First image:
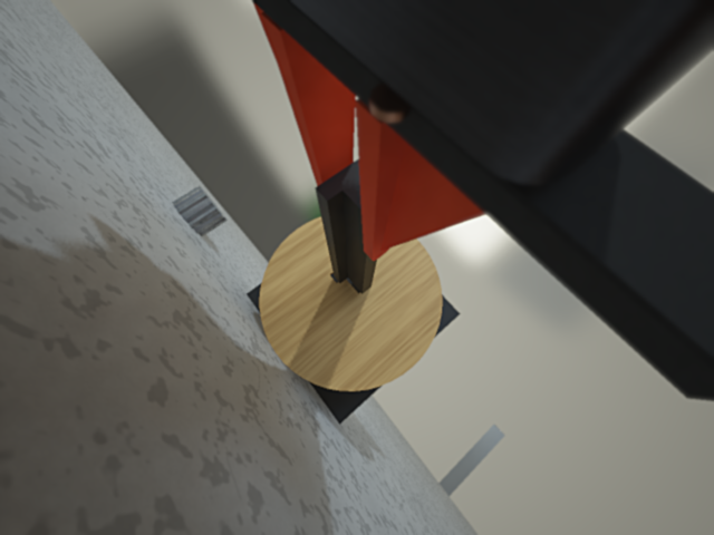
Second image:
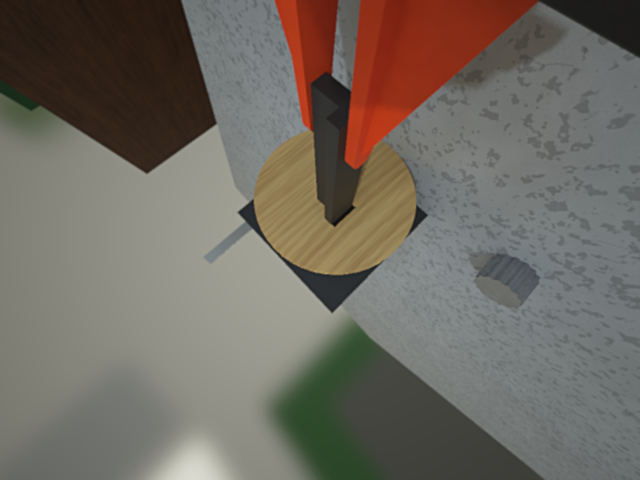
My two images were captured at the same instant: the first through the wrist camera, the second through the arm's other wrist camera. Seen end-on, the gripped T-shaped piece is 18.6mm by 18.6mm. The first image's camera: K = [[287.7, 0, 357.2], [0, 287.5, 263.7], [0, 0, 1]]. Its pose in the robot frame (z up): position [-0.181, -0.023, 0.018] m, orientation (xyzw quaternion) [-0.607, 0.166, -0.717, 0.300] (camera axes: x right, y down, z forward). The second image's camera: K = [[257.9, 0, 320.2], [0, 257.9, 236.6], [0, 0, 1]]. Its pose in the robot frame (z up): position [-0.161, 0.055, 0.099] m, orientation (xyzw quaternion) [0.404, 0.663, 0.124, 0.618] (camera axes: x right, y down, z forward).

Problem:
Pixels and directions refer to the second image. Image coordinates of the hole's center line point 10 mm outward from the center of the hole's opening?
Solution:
(335, 199)
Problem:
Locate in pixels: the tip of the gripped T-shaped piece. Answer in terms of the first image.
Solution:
(356, 278)
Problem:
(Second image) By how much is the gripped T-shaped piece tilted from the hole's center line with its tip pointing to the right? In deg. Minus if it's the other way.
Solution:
1
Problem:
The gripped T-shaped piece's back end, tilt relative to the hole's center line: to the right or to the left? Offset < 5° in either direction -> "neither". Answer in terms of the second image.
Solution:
neither
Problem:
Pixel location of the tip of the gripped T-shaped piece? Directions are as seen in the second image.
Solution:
(331, 205)
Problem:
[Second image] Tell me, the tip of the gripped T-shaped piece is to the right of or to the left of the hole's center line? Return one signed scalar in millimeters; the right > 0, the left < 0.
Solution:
-2.2
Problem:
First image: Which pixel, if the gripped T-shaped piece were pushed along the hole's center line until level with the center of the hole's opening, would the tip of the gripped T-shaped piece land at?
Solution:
(356, 278)
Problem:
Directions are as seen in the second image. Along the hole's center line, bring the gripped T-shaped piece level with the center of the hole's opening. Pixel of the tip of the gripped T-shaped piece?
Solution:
(331, 205)
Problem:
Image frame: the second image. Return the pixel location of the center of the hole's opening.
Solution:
(334, 206)
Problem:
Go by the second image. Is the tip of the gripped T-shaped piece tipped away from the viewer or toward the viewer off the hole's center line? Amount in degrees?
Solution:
away, 1°
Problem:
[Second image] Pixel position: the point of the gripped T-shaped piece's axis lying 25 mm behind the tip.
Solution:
(332, 186)
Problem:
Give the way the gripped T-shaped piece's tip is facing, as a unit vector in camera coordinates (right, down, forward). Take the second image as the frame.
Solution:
[0.01, 0.28, 0.96]
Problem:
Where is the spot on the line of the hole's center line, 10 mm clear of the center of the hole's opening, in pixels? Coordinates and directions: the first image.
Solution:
(352, 271)
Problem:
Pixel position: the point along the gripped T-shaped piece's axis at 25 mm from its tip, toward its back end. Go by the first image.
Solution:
(356, 263)
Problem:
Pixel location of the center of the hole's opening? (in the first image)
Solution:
(353, 276)
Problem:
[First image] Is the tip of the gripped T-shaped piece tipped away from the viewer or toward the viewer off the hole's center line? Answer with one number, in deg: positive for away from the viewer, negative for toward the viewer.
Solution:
-1
